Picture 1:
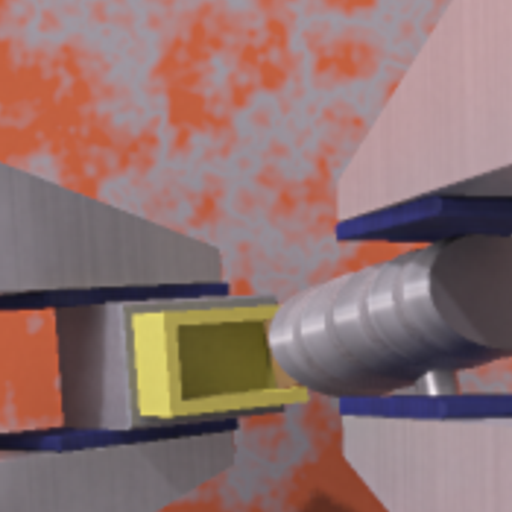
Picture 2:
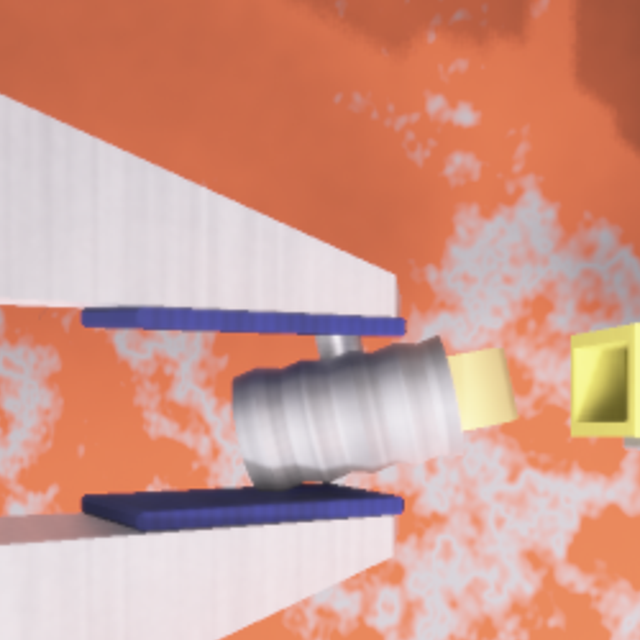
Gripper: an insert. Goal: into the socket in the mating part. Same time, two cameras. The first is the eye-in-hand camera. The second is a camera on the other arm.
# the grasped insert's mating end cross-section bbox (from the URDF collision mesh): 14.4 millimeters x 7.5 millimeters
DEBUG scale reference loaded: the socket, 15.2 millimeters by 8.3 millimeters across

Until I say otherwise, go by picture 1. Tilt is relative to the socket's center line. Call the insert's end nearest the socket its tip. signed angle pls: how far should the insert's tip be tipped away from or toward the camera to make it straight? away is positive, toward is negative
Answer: +12.4°
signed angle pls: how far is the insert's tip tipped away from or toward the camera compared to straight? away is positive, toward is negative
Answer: -12.4°
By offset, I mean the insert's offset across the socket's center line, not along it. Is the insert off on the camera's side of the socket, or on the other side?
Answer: the other side
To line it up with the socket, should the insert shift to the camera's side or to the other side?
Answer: the camera's side
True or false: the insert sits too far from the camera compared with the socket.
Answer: True
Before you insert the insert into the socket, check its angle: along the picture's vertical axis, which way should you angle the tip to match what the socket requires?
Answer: Up
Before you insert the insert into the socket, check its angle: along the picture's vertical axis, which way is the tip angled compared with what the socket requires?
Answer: Down
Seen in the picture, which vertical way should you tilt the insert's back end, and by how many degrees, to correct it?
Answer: Down, 12.1°
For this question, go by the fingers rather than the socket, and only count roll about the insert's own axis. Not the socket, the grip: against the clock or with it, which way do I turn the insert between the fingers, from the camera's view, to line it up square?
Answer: with
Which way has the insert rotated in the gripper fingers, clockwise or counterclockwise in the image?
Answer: Counterclockwise
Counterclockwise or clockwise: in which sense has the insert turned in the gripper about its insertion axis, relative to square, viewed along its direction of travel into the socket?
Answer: Counterclockwise
